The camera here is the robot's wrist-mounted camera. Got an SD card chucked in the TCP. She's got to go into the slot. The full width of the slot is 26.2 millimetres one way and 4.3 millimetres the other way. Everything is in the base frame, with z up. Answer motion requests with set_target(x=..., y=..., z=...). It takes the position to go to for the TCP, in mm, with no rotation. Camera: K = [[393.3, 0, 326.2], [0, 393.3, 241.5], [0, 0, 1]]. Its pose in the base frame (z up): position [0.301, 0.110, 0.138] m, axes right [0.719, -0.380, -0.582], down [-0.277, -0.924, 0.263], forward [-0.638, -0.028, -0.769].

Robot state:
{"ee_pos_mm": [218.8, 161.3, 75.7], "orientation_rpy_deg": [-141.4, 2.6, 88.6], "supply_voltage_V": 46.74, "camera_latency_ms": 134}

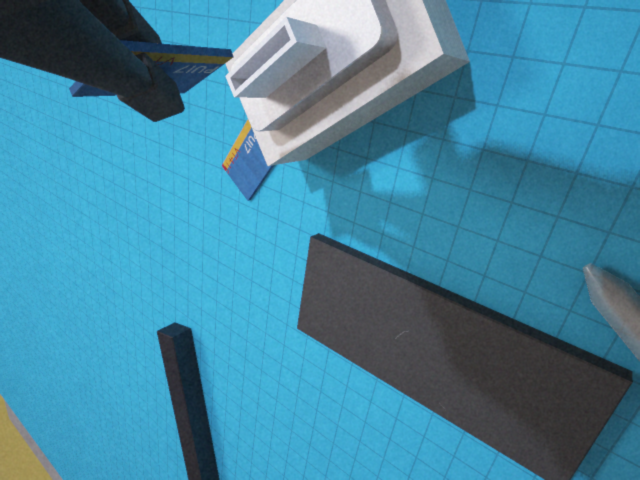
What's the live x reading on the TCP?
218.8 mm

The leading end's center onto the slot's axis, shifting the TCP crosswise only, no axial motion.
set_target(x=227.6, y=161.0, z=75.7)
